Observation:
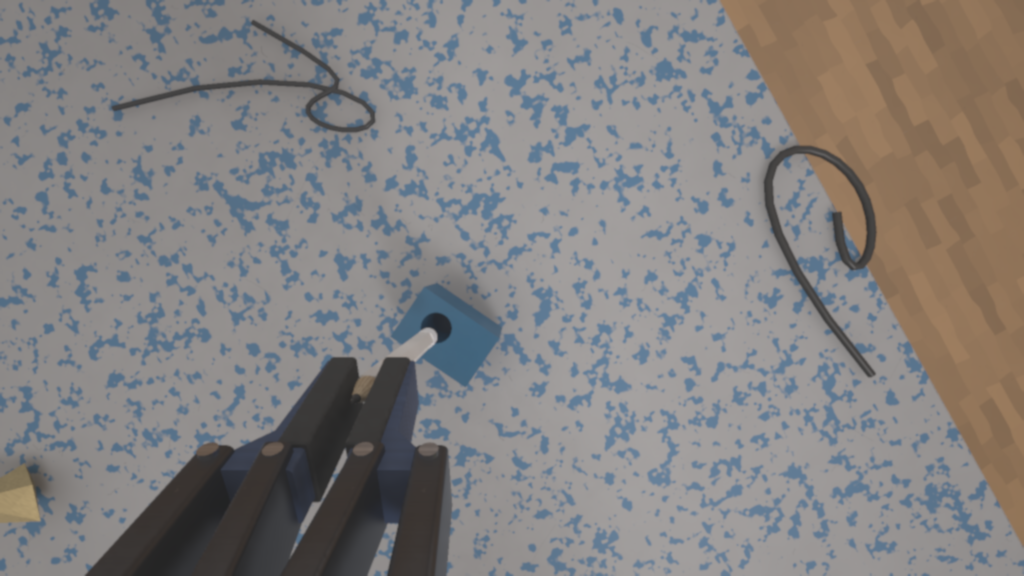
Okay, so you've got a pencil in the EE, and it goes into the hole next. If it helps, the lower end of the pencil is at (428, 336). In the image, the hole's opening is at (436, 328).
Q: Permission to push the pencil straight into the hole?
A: Yes. It's lined up and straight, so push it straight in.
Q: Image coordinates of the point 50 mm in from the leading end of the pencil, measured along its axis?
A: (406, 355)
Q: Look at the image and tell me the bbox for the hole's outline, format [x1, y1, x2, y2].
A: [420, 312, 451, 343]
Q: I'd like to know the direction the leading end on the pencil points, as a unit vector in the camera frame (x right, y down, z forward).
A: [0.00, -0.07, 1.00]
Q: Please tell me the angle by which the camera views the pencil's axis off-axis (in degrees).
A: 13.4°
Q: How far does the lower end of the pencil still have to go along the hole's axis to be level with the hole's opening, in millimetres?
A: Hard to tell from nearly end-on: probably 7 to 37 mm. A side view would settle it.
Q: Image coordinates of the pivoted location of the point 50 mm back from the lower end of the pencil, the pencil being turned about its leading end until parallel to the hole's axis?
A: (406, 355)
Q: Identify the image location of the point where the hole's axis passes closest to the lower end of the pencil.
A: (429, 333)
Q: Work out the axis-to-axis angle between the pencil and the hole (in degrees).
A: 0.1°
